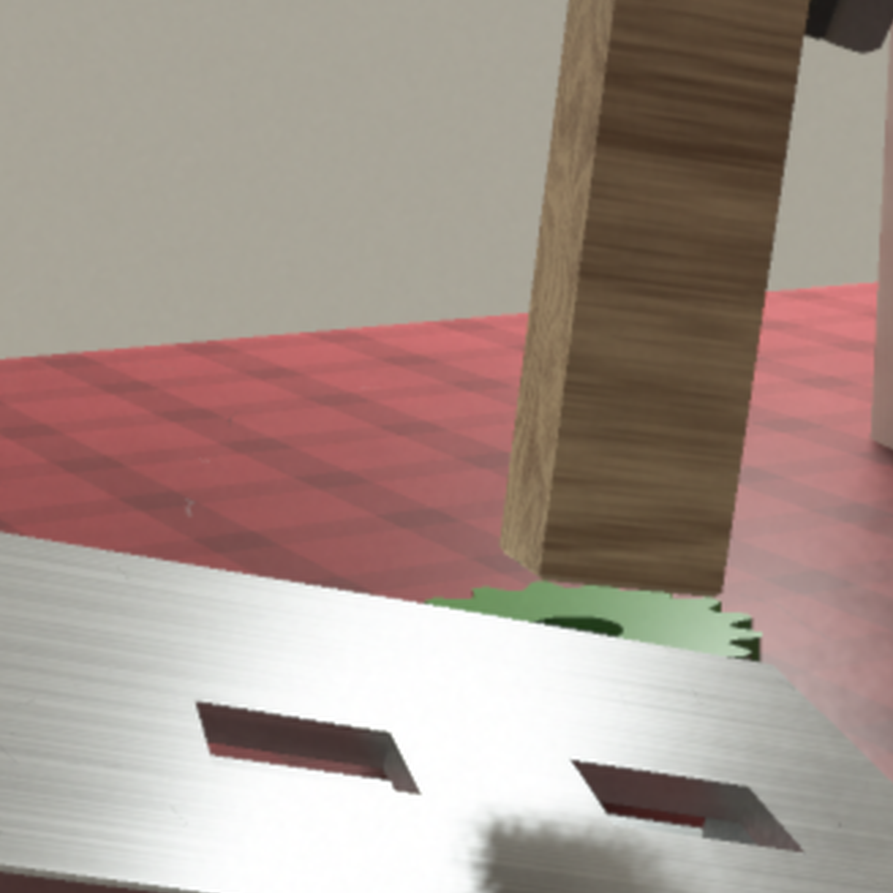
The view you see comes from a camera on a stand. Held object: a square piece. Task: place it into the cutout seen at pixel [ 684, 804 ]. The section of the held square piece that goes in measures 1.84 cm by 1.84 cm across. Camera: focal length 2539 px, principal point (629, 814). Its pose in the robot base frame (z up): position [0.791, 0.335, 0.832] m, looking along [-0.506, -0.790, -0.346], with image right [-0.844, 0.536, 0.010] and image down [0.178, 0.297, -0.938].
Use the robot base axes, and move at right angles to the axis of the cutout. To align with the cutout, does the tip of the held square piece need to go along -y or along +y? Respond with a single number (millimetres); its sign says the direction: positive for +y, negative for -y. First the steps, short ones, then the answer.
Move right ≈ 12.7 mm, along [-0.78, 0.59, -0.22]
Move farther from the camera ≈ -11.7 mm, along [-0.59, -0.81, -0.07]
y: 12.7 × 0.59 + -11.7 × -0.81 = 17.0 mm
Answer: 17.0
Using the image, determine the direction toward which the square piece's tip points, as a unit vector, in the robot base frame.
[0.18, 0.04, -0.98]
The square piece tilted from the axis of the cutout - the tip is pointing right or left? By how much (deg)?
6° right
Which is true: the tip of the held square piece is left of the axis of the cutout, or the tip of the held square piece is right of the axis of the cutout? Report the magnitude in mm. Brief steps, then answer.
Tip at (607, 575), cutout at (684, 804)
Gap along the axis ≈ 17.8 mm
Pushed straight in, it lands at (567, 742)
Its miss has a component of 128.2 px left
Scale that way ≈ 10.07 px/mm
Offset = 128.2 / 10.07 = 12.7 mm
Answer: 12.7 mm left
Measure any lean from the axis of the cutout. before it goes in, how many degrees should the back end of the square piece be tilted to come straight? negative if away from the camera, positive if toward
+4°
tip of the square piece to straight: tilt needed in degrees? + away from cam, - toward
+4°
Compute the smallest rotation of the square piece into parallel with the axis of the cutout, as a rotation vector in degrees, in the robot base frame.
[-6, -2, -1]
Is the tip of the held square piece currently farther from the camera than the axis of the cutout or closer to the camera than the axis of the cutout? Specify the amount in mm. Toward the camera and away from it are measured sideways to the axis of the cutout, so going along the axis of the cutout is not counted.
11.7 mm farther
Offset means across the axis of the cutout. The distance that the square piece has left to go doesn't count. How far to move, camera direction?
11.7 mm toward the camera.
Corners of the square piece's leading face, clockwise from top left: (505, 553), (666, 570), (713, 597), (543, 580)
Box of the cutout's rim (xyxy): [568, 758, 805, 853]
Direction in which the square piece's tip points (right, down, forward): [-0.14, 0.97, 0.22]
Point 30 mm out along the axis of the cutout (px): (759, 506)
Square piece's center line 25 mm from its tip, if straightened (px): (666, 327)
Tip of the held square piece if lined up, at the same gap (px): (728, 630)
